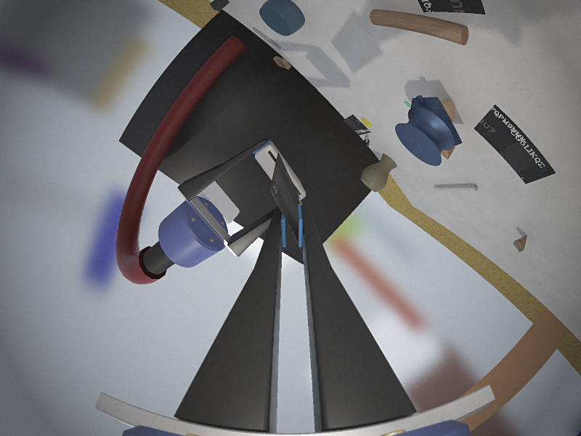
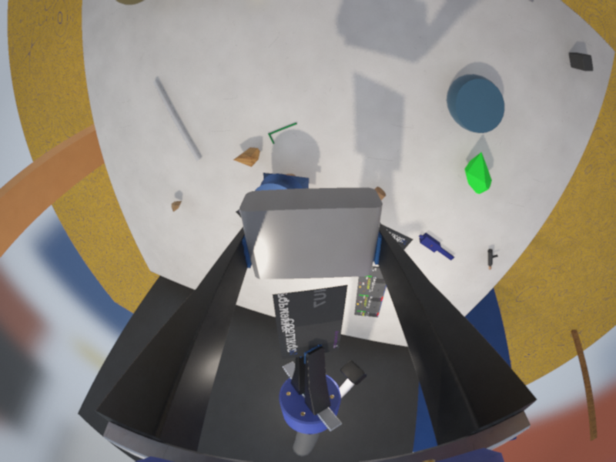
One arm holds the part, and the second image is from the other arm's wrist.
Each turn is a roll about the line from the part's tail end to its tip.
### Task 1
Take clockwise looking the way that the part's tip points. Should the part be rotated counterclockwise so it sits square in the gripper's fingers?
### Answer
no
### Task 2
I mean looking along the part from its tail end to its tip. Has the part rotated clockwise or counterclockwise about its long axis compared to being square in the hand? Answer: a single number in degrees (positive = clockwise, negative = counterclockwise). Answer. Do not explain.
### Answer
-22.5
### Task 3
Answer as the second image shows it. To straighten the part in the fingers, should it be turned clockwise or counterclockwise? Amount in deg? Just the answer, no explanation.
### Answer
counterclockwise, 22.5 degrees
